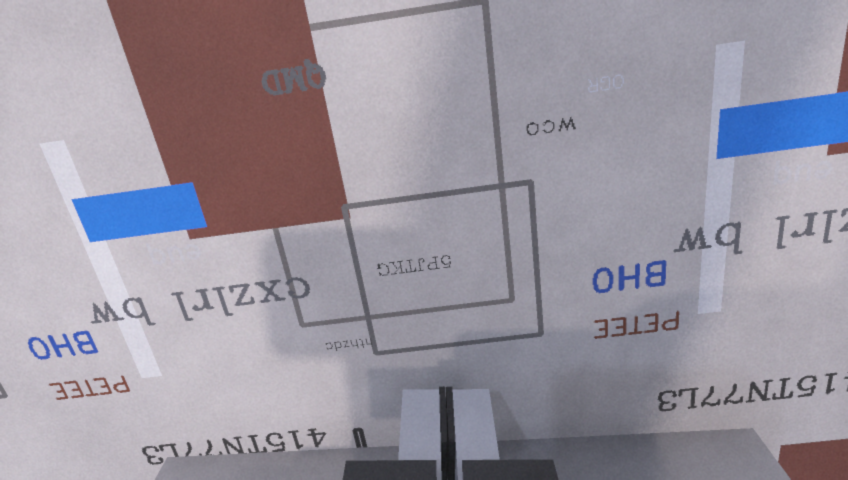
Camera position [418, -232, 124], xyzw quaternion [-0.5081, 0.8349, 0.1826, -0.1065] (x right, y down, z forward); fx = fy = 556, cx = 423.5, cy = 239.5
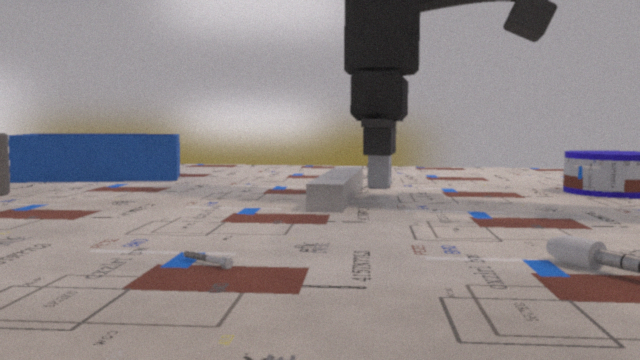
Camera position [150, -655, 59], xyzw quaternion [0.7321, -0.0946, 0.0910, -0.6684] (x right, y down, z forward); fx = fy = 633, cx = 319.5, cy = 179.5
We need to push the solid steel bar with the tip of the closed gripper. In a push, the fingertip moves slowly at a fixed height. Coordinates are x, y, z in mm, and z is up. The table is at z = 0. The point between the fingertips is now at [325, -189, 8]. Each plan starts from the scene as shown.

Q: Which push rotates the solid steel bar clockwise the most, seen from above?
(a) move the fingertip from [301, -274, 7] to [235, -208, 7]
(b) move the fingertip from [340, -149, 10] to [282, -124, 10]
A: (a)
